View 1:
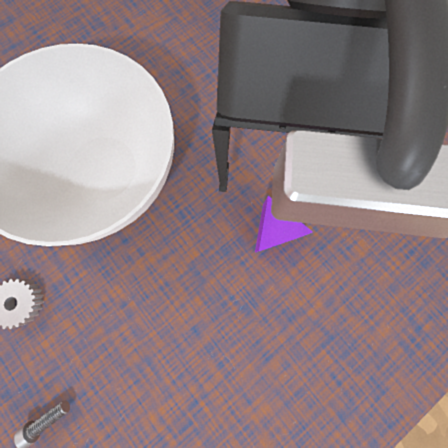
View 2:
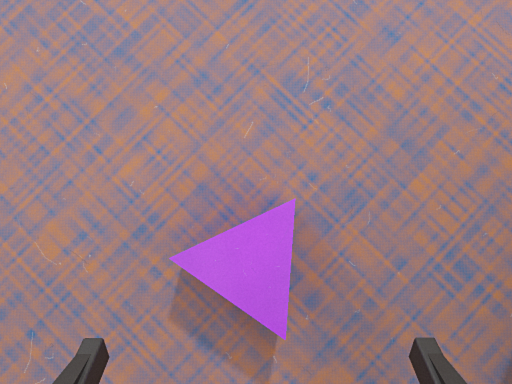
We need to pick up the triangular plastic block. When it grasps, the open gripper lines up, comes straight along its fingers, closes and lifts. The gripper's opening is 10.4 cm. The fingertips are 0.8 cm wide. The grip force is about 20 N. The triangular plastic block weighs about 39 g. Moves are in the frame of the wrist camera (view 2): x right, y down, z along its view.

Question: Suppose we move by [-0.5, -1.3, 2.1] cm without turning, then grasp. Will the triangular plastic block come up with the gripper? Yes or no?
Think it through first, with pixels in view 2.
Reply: Open fingertips: [115, 291] and [375, 291]
Their height above the table: 3.0 cm
Way in: clear.
The fingers overlap it by 0.5 cm from their tips.
They meet a corner or a slope.
That's too steep for friction to hold.
Answer: No
